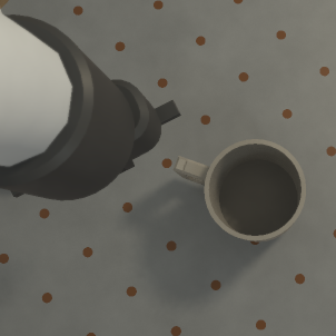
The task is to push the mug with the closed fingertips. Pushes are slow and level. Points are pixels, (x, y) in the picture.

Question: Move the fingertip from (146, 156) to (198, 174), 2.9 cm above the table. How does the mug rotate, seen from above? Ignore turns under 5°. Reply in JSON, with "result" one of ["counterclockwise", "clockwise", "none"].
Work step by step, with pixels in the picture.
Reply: In the picture, it goes mostly right.
The center of mass is at (250, 192).
The push's line passes through the center of mass.
Pushing right, through the center of mass, slides it with almost no turn.
Answer: {"result": "none"}
